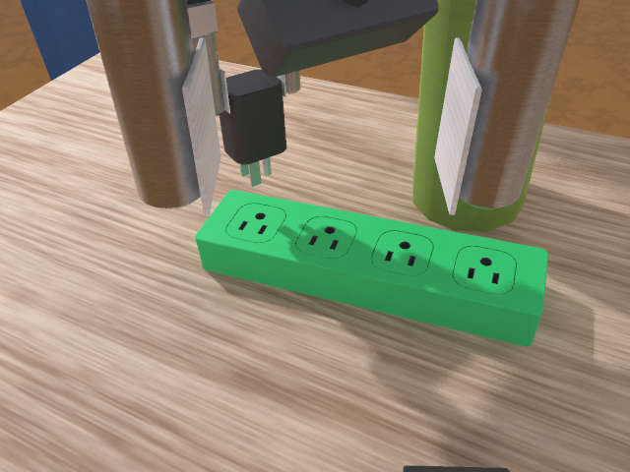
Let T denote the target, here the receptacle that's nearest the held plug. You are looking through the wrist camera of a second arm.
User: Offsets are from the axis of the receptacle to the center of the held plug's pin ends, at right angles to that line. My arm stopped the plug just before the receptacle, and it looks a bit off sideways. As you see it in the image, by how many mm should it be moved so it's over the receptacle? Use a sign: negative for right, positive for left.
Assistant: +5.5 mm
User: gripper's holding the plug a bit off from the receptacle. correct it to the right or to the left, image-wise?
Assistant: to the left
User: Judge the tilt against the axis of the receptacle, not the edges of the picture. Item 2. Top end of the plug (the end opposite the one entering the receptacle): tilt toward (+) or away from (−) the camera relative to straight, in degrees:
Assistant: -3°
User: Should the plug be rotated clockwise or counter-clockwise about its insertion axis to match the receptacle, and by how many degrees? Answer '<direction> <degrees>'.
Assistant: counter-clockwise 38
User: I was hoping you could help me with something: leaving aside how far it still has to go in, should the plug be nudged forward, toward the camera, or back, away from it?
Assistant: forward
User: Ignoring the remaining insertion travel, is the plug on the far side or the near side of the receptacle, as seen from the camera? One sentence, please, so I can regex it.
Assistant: It is on the far side.
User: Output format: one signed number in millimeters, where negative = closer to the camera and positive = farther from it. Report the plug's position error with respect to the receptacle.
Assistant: 10.4
